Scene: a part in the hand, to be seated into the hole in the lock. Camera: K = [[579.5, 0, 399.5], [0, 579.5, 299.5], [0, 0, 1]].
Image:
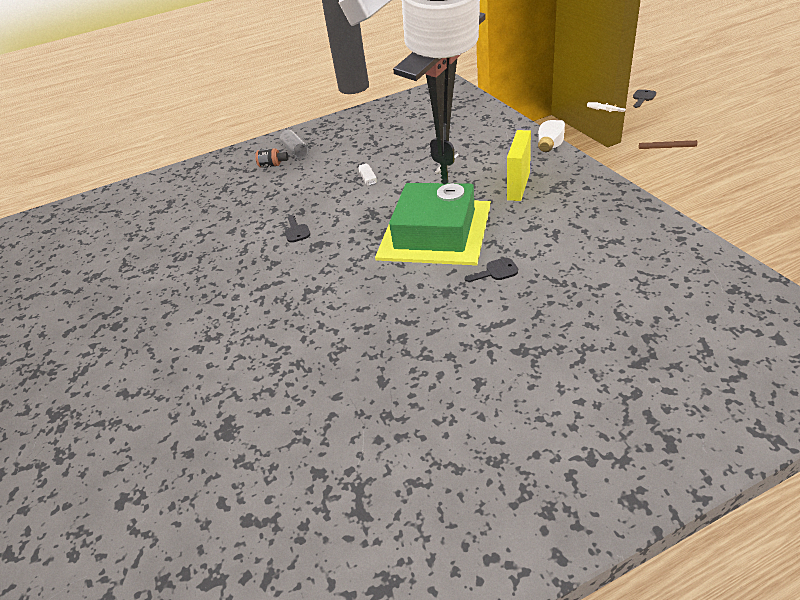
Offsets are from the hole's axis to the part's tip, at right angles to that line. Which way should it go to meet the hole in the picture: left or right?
Right
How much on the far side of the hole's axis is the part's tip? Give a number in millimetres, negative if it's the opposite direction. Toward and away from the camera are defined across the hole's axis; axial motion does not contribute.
10
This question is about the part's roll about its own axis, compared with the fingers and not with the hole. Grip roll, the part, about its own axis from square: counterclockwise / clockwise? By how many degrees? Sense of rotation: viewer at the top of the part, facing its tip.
Can't tell exactly from this view: probably between 33° clockwise and 18° counterclockwise. A closer look or another angle would help.
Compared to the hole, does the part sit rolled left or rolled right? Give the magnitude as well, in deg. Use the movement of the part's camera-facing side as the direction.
Can't tell exactly from this view: probably between 48° left and 4° right. I'd look again from closer, or from another side.
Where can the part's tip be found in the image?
(444, 184)
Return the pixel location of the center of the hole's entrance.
(450, 190)
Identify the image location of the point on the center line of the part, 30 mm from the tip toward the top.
(442, 159)
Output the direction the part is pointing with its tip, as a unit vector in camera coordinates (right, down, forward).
[0.11, 0.70, 0.71]
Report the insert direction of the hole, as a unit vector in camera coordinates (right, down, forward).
[0.13, 0.73, 0.67]
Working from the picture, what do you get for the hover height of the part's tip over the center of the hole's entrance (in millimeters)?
3 mm
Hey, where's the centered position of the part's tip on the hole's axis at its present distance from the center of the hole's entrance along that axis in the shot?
(450, 188)
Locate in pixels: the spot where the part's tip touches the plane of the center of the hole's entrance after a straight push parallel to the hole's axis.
(444, 186)
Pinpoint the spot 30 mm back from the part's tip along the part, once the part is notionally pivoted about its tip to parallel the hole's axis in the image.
(442, 158)
